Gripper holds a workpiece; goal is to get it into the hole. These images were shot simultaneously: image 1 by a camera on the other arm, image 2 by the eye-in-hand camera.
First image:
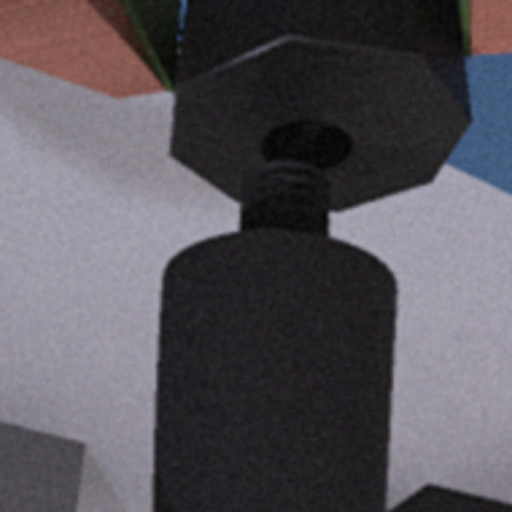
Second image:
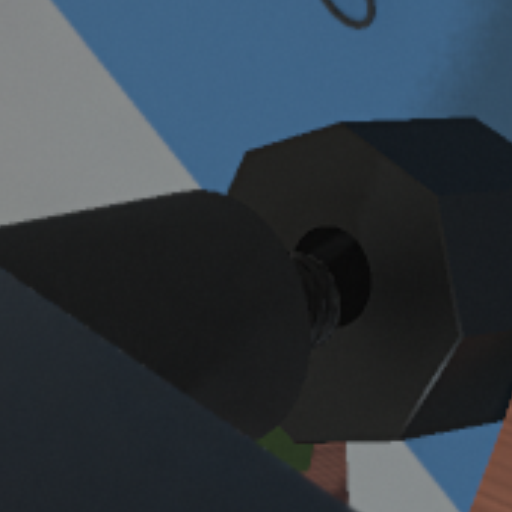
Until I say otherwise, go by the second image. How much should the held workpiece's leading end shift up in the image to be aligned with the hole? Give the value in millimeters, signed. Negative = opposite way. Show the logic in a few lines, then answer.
Tip at (302, 299), hole at (329, 276)
Gap along the axis ≈ 5.4 mm
Pushed straight in, it lands at (342, 294)
Its miss has a component of 19.4 px down in the image
Scale that way ≈ 9.95 px/mm
Offset = 19.4 / 9.95 = 1.9 mm
Answer: 1.9
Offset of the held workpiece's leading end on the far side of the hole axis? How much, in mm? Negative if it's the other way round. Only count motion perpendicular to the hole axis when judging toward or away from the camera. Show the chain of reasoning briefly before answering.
The second image: tip at (302, 299), hole at (329, 276)
The first image: tip at (287, 183), hole at (306, 147)
Let g be the gap along the axis, d the offset away from the second image's camera, and s the offset downward in the second image
s ≈ 2.0 mm
In the second image it looks 2.7 mm out along the axis: 0.68 g + 0.73 d - 0.01 s = 2.7
In the first image it looks 3.9 mm out along the axis: 0.82 g - 0.28 d - 0.49 s = 3.9
Solving: g = 5.5 mm, d = -1.4 mm
Answer: -1.4
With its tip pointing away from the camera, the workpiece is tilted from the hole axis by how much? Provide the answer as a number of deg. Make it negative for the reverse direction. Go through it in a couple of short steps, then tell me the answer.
Tip at (302, 299)
20 mm back along its center line: (148, 328)
If it were straight, that would be at (141, 318)
The difference has a component of 6.0 px toward the camera
At about 7.16 px/mm, that's 6.0 / 7.16 = 0.8 mm
Its back end leans asin(0.8 / 20) = 2° that way, so its tip points away from the camera
Answer: 2
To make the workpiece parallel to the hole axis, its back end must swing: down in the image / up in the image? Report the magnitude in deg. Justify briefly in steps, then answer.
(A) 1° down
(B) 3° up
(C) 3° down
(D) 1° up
Tip at (302, 299)
20 mm back along its center line: (148, 328)
If it were straight, that would be at (141, 318)
The difference has a component of 10.3 px down in the image
At about 10.98 px/mm, that's 10.3 / 10.98 = 0.9 mm
Its back end leans asin(0.9 / 20) = 3° that way, so its tip points up in the image
Answer: B
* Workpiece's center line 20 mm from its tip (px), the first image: (276, 353)
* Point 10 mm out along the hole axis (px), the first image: (306, 223)
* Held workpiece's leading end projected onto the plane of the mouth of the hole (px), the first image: (287, 142)
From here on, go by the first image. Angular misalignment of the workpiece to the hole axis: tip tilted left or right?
Right
